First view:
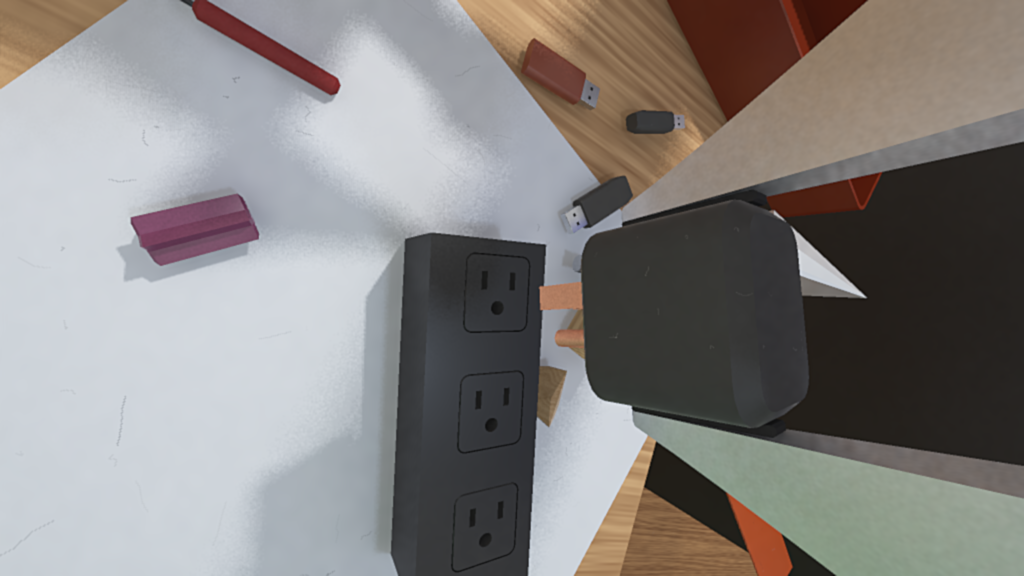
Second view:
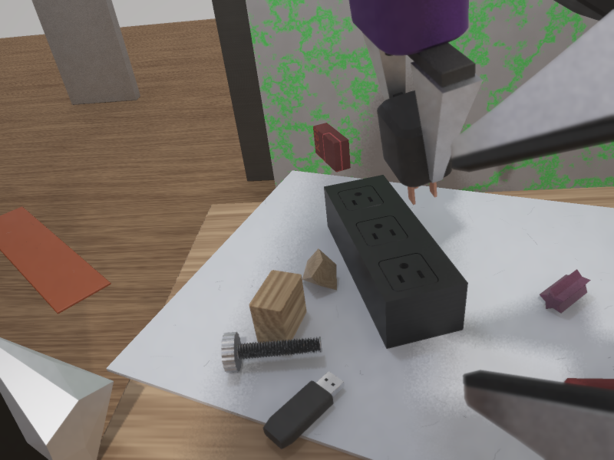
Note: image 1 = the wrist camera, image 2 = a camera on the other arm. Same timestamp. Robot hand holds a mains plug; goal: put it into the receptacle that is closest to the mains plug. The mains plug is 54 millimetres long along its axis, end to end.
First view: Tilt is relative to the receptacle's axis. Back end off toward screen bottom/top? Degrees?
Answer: Toward screen top, 9°
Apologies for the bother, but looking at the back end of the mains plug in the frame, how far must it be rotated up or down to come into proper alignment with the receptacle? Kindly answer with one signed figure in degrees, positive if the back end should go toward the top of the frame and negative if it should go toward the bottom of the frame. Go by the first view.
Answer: -9°
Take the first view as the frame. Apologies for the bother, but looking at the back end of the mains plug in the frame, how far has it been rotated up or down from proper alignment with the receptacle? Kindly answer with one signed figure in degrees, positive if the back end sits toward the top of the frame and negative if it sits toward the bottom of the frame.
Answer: +9°
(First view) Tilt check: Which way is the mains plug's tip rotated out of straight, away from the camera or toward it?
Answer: The tip is rotated 8° toward the camera.
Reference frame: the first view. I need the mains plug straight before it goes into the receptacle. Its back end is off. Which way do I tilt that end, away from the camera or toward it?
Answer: Toward the camera.
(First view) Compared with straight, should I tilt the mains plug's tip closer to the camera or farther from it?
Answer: Farther from the camera.
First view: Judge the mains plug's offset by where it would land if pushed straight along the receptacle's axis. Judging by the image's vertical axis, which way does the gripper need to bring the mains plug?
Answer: Up
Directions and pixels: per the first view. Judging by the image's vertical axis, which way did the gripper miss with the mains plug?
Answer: Down
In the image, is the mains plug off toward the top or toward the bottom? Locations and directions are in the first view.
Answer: Bottom
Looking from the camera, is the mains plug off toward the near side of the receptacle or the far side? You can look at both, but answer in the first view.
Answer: Near side
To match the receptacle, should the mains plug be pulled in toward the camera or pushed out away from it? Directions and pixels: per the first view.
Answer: Pushed out
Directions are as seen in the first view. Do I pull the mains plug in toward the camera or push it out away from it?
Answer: Push it out away from the camera, 7.2 mm.
